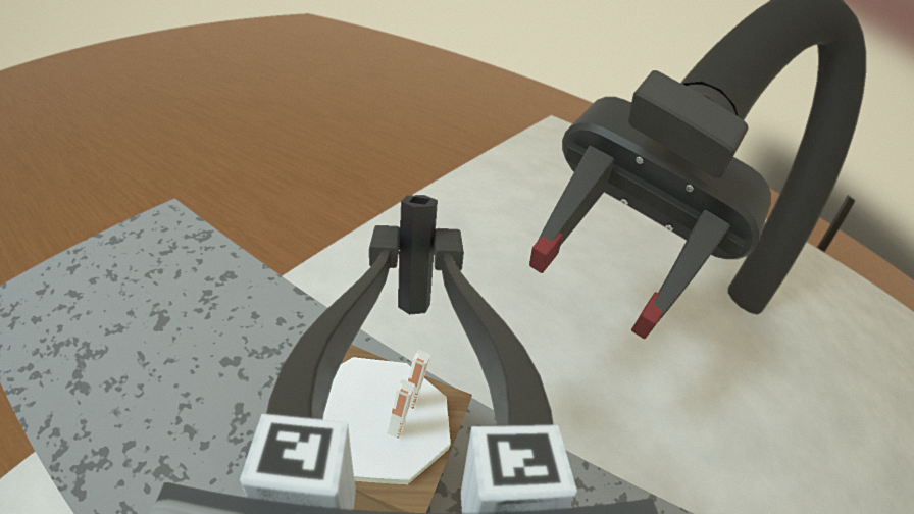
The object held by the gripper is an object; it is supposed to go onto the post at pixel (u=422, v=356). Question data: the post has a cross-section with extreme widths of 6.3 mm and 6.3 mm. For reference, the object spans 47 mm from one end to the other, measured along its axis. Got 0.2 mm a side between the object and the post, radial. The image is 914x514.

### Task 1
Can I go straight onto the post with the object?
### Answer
No. Swing the object's upper end 9 deg to the right and 8 deg toward the viewer, pivoting on its leading end. Roll it 4 deg clockwise, as seen from its upper end. Move the object 9 mm to the right and 3 mm toward the viewer. Then push it straight on.
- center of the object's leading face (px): [414, 306]
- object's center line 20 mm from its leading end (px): [416, 264]
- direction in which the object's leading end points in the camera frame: [-0.08, 0.89, 0.45]
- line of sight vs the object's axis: 56 deg
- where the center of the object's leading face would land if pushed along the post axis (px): [404, 346]
